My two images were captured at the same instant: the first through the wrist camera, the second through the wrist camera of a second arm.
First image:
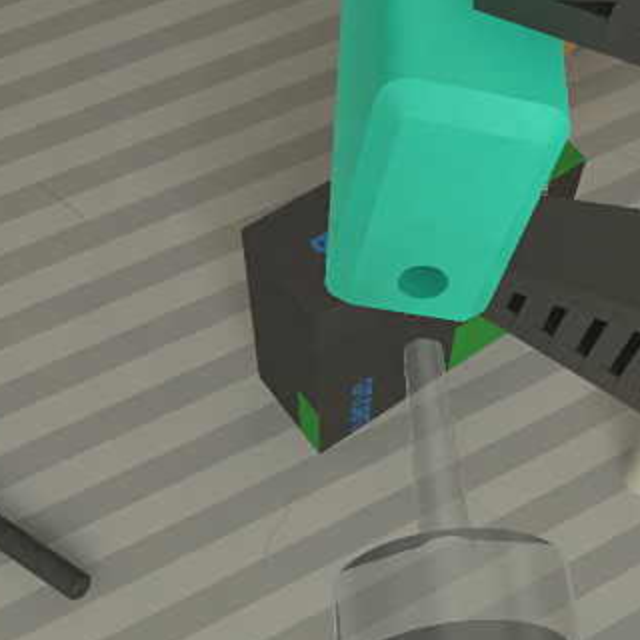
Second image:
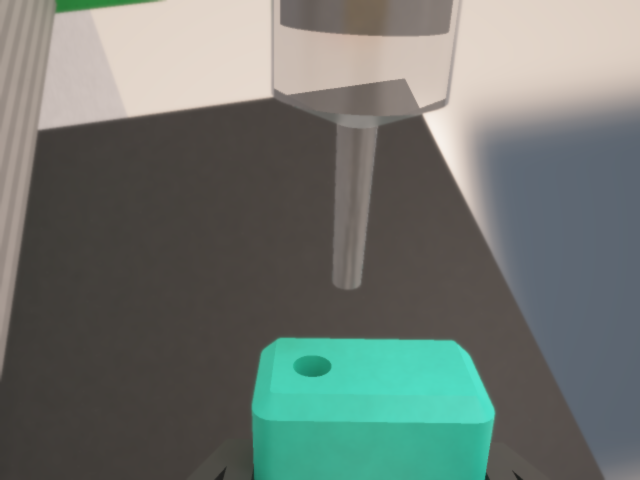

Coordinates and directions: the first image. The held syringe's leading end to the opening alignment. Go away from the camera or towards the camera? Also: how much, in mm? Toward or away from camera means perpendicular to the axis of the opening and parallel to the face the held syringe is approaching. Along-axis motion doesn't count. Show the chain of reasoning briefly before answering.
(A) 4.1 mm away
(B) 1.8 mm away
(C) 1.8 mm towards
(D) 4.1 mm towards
The first image: tip at (422, 350), opening at (422, 282)
The second image: tip at (346, 282), opening at (312, 365)
Let g be the gap along the axis, d the offset away from the first image's camera, and s the offset to the right in the first image
s ≈ 0.0 mm
In the first image it looks 5.9 mm out along the axis: 0.76 g + 0.65 d = 5.9
In the second image it looks 4.0 mm across the axis (right is positive): -0.97 d + 0.24 s = 4.0
Solving: g = 11.3 mm, d = -4.1 mm
Answer: A

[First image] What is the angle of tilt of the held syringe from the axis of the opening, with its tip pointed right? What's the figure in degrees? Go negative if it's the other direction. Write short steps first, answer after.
Tip at (422, 350)
20 mm back along its center line: (447, 554)
If it were straight, that would be at (422, 555)
The difference has a component of 24.5 px right
At about 12.76 px/mm, that's 24.5 / 12.76 = 1.9 mm
Its tail end leans asin(1.9 / 20) = 5° that way, so its tip points left
Answer: -5
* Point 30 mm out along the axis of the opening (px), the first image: (422, 564)
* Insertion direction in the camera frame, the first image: [0.00, -0.85, 0.53]
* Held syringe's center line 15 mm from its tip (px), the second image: (354, 163)
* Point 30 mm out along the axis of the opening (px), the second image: (315, 126)
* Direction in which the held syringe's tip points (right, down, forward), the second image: [-0.04, 0.90, 0.44]
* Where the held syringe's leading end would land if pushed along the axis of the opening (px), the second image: (343, 361)
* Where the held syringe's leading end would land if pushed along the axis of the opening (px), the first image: (423, 253)
